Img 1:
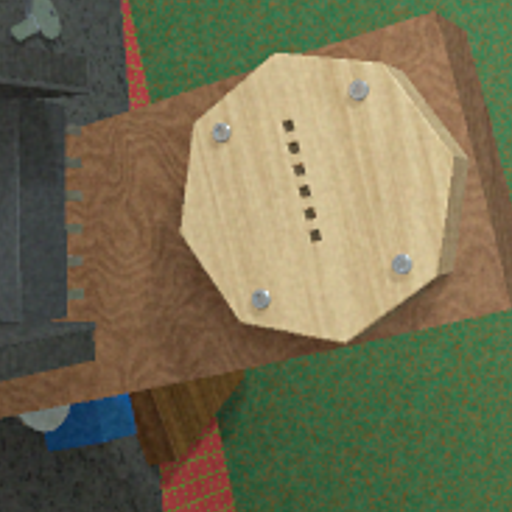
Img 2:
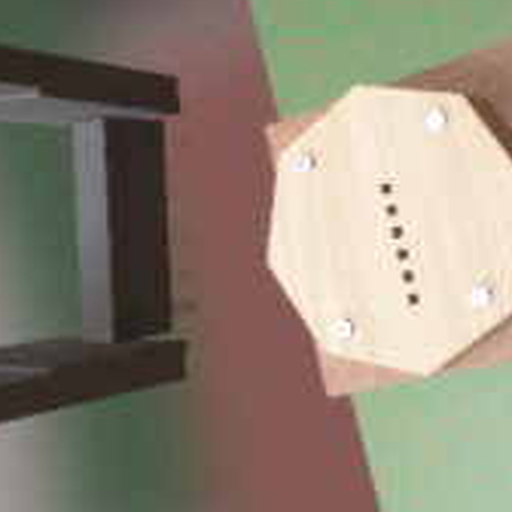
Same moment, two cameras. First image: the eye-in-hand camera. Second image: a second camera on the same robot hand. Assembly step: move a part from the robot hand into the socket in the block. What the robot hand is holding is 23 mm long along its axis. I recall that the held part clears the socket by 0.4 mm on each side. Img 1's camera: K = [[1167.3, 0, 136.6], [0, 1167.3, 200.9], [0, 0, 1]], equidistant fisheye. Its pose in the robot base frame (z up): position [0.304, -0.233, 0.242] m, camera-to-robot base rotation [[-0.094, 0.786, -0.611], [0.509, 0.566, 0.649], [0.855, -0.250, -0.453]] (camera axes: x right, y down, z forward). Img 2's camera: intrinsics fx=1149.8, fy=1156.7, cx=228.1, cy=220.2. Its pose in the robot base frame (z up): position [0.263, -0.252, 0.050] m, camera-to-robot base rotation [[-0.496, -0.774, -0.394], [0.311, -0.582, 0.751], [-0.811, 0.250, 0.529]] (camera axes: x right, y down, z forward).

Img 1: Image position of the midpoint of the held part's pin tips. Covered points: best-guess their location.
(78, 212)

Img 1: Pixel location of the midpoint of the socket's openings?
(301, 181)

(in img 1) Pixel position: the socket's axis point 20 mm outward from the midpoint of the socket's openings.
(268, 179)

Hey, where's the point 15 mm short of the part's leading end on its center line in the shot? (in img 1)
(28, 211)

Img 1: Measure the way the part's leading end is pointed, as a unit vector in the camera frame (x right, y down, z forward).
[0.44, 0.02, 0.90]

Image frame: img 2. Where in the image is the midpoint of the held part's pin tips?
(188, 224)

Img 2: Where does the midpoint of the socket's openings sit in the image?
(399, 243)

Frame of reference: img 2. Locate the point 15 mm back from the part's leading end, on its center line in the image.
(127, 228)

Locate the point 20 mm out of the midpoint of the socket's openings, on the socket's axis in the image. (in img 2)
(360, 246)

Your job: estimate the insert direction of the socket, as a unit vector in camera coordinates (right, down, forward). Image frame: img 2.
[0.54, -0.02, 0.84]

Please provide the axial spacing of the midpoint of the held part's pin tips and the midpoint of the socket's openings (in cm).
8.9

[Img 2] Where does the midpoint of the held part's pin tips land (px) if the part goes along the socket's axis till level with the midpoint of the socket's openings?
(418, 214)

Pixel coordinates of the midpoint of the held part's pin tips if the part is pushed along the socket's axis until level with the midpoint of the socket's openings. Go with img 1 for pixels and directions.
(282, 209)

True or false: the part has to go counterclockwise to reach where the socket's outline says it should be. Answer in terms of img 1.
True.

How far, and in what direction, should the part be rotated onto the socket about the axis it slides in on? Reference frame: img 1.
13 degrees counterclockwise

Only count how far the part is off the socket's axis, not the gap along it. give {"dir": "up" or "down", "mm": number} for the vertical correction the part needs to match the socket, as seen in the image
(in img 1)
{"dir": "up", "mm": 6}

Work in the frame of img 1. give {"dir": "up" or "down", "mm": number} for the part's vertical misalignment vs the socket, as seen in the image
{"dir": "down", "mm": 6}

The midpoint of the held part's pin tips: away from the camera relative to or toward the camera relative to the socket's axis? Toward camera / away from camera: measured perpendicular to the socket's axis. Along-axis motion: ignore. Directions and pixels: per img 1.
away

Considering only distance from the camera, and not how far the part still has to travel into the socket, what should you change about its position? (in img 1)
Move it closer to the camera

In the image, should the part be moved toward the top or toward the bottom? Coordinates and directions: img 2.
Bottom

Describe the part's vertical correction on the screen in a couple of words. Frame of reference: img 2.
Move it down
